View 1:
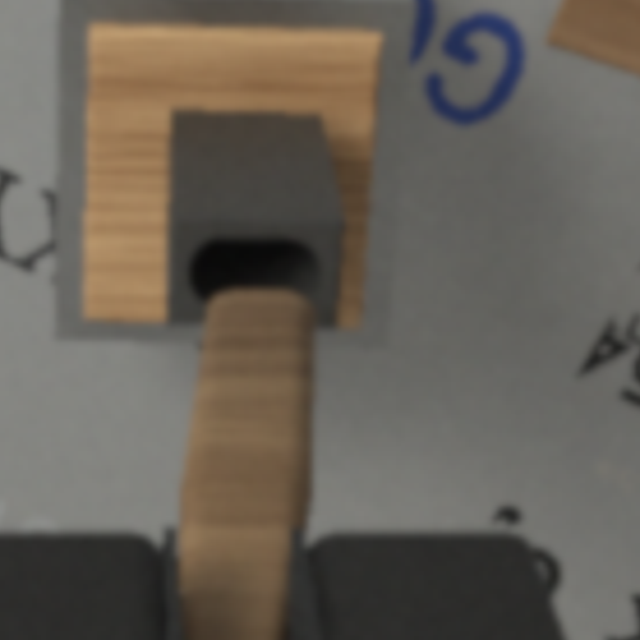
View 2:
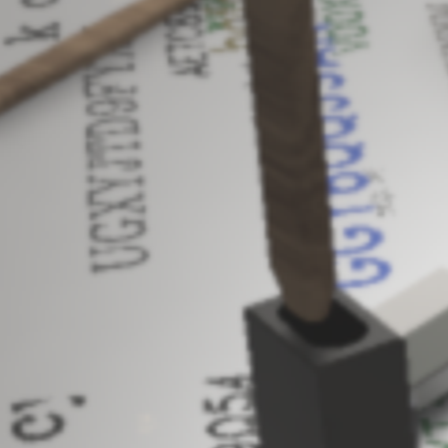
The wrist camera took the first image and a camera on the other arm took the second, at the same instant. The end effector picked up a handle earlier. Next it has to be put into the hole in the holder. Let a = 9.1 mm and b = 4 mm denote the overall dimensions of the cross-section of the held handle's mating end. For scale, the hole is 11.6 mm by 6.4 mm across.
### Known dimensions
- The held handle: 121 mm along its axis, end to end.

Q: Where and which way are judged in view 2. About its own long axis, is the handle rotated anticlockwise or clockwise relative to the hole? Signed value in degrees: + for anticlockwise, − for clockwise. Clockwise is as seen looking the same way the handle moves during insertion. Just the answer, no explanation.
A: +1
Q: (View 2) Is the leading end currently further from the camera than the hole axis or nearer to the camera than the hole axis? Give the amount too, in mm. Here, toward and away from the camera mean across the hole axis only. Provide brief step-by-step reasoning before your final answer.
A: View 2: leading end at x=306, y=310, hole at x=322, y=320
View 1: leading end at x=261, y=303, hole at x=254, y=273
Let g be the gap along the axis, d the offset away from view 2's camera, and s the offset to the right in view 2
s ≈ -1.4 mm
In view 2 it looks 1.2 mm out along the axis: 0.87 g + 0.5 d = 1.2
In view 1 it looks 0.4 mm across the axis (right is positive): -0.83 d + 0.56 s = 0.4
Solving: g = 2.2 mm, d = -1.4 mm
So: Nearer, 1.4 mm
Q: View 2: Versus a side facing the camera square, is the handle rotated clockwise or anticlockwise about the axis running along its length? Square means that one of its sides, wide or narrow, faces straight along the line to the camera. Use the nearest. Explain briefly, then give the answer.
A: Across its leading end, its midline runs from x=295, y=313 to x=317, y=306
Square to the camera, that would run from x=293, y=311 to x=318, y=309
So it's rolled about 28° anticlockwise
So: Anticlockwise
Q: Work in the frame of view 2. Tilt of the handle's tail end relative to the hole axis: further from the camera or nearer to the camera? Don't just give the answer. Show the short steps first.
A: Leading end at x=306, y=310
20 mm back along its center line: x=287, y=110
If it were straight, that would be at x=285, y=116
The difference has a component of 6.4 px further from the camera
At about 4.76 px/mm, that's 6.4 / 4.76 = 1.3 mm
Its tail end leans asin(1.3 / 20) = 4° that way, so its leading end points nearer to the camera
So: Further
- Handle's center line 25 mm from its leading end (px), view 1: x=254, y=391
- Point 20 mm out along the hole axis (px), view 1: x=261, y=349
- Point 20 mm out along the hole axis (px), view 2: x=303, y=129
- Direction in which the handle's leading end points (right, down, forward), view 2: [0.06, 0.83, 0.56]
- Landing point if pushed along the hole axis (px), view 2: x=308, y=329
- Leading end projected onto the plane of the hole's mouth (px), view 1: x=261, y=295
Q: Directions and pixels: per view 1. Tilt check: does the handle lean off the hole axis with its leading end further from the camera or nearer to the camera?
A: Further
